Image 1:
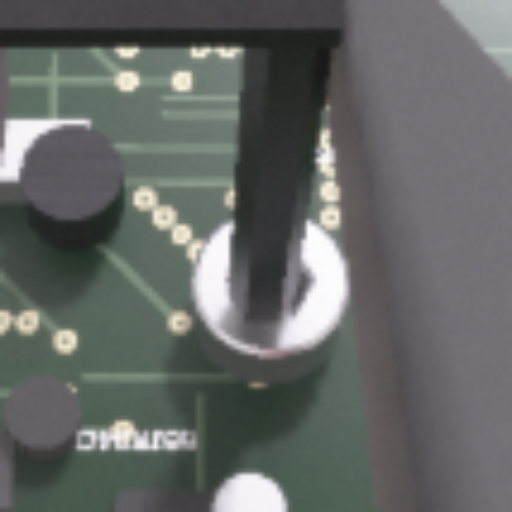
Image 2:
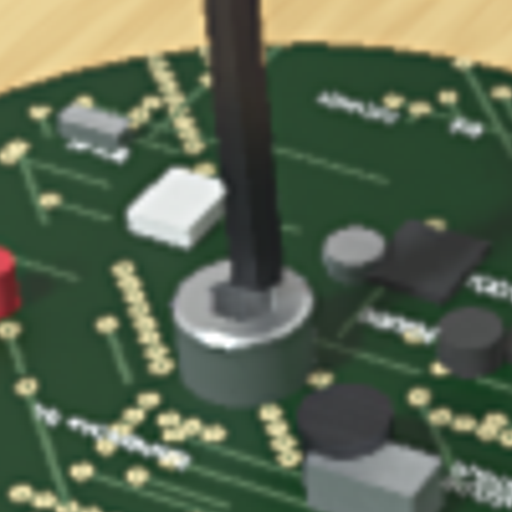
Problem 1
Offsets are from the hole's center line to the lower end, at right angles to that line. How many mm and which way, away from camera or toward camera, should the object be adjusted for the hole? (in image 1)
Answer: 2 mm away from the camera.

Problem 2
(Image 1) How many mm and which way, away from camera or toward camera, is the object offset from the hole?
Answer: 2 mm toward the camera.
